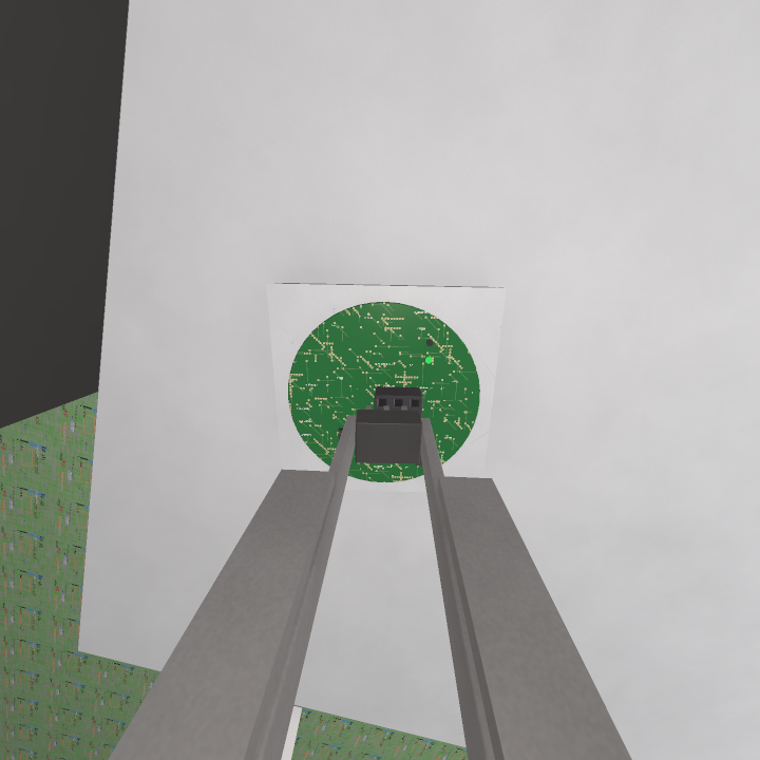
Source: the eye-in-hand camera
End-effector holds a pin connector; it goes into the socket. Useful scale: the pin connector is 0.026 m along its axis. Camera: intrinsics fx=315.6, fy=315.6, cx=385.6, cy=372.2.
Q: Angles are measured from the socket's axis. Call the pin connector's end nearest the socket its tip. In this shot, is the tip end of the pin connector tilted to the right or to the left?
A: It's tilted to the left.
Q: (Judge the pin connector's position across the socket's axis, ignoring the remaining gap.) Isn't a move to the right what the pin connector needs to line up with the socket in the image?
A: Yes
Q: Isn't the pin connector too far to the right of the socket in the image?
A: No
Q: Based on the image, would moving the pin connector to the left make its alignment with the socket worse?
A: Yes
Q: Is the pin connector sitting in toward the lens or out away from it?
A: in
